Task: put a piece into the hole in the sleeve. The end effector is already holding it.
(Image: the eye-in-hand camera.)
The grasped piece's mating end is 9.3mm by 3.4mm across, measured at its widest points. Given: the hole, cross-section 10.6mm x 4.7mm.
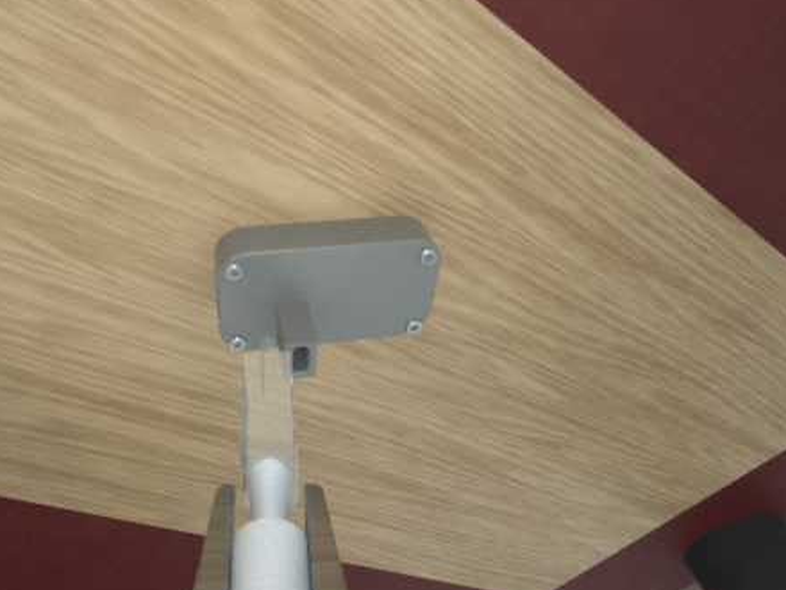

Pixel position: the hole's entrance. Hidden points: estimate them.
(300, 360)
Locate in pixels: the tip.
(268, 348)
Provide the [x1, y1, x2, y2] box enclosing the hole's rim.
[292, 347, 308, 373]
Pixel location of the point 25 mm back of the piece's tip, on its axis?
(269, 423)
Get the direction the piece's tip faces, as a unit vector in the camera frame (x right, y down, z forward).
[-0.02, -0.52, 0.85]
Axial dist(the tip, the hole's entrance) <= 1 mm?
yes
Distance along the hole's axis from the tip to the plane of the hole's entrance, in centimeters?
0.0 cm
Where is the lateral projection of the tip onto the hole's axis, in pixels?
(300, 362)
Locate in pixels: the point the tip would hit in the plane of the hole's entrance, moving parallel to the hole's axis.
(268, 347)
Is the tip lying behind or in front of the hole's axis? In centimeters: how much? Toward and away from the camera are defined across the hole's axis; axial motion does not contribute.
0.8 cm in front
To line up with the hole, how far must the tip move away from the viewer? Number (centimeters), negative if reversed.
+0.8
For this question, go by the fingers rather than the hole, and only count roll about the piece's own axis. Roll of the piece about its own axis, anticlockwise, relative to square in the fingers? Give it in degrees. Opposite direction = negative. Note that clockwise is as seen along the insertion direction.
+2
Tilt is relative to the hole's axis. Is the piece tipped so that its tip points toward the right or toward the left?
Its tip points toward the right.
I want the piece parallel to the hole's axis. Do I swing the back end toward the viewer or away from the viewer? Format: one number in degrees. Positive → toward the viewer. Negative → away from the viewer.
-3
